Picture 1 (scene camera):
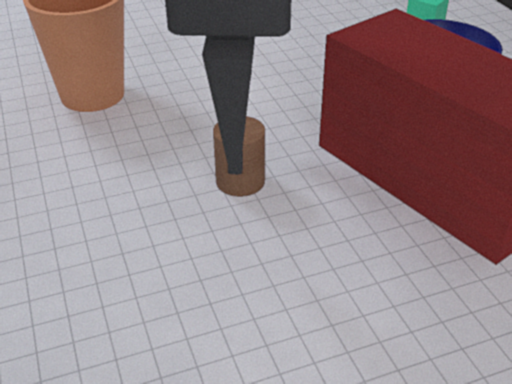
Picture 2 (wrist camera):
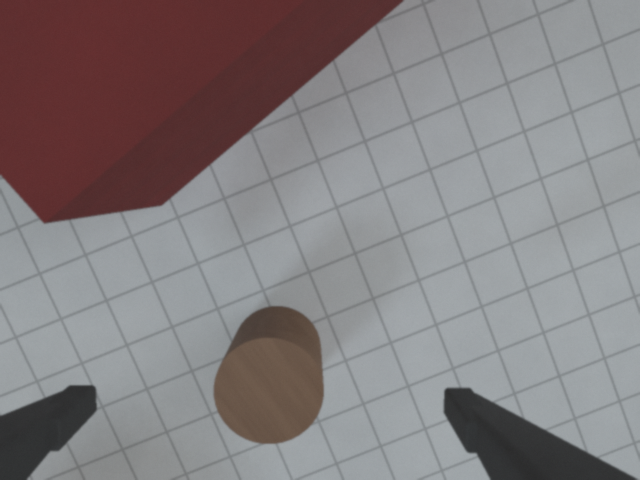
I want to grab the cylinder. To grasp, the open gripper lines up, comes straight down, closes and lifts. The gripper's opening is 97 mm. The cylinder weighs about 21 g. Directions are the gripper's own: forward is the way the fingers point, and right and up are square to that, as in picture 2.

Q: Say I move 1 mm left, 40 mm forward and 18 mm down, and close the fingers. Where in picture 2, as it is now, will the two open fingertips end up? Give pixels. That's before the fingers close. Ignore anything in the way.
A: (142, 400) and (411, 401)

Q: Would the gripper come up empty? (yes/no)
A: yes
